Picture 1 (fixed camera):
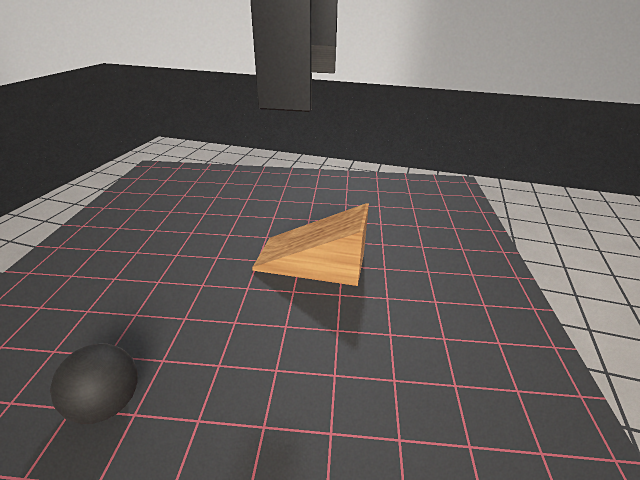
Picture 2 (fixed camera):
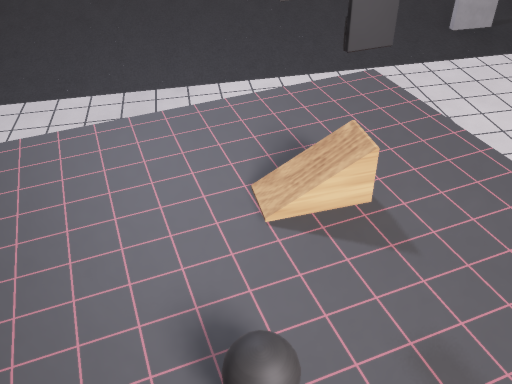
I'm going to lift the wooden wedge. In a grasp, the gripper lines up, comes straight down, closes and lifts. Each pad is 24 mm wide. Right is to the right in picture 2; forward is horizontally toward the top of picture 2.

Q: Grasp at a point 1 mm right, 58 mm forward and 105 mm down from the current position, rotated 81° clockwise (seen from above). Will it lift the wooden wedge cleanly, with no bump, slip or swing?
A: No
